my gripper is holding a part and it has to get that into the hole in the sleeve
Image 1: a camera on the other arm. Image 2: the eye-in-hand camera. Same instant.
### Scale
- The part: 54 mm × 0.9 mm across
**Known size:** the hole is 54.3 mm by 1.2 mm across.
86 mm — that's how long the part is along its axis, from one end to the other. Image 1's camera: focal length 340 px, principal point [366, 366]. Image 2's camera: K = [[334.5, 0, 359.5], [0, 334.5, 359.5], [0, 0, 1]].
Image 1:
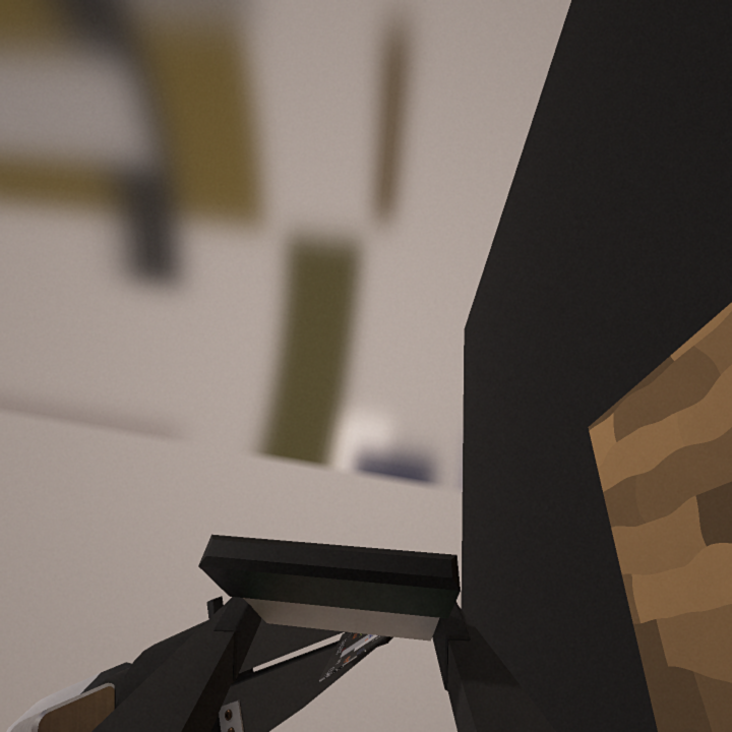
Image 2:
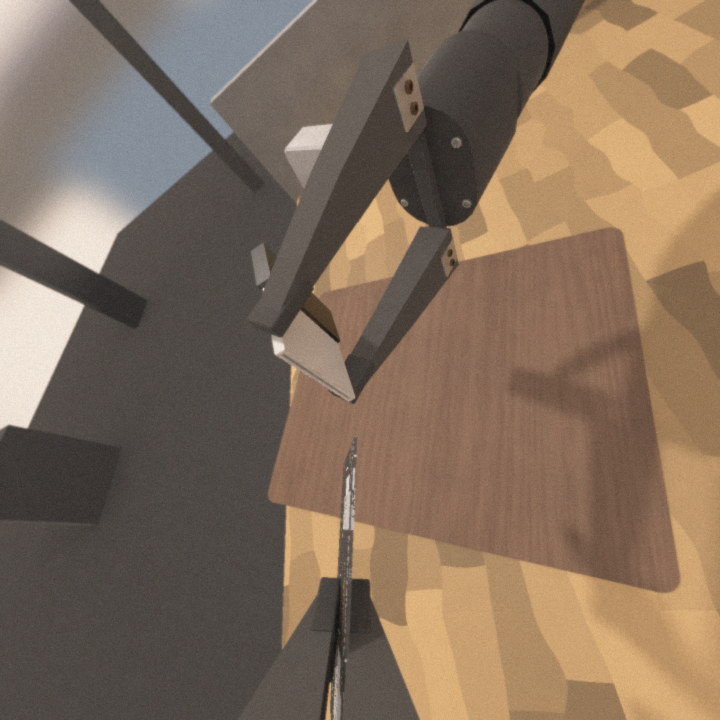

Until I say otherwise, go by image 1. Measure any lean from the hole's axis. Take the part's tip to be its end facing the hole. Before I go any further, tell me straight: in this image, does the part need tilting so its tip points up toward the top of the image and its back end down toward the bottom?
Yes

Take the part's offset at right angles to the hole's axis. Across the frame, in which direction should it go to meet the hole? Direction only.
left
